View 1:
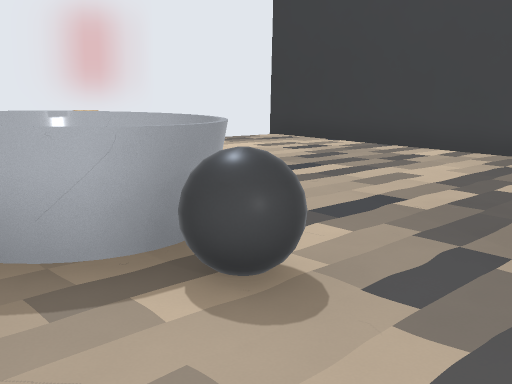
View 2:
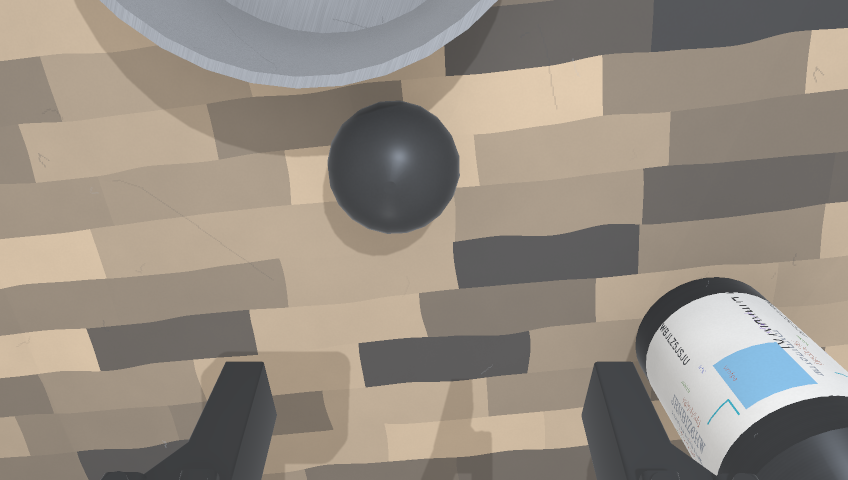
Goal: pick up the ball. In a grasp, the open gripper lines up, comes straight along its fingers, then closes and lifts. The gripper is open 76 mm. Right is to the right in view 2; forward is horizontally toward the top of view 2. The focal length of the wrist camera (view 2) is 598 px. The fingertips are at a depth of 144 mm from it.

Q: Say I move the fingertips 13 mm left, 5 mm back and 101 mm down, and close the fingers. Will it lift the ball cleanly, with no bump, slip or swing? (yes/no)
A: no

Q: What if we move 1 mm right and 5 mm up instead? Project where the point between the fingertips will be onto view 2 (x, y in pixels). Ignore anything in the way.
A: (433, 403)

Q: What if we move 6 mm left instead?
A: (405, 389)

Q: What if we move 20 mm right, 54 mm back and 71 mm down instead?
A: (481, 393)

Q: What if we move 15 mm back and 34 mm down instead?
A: (428, 362)

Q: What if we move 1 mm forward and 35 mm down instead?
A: (428, 314)

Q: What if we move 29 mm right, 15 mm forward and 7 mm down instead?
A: (548, 321)

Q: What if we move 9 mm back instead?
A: (428, 419)
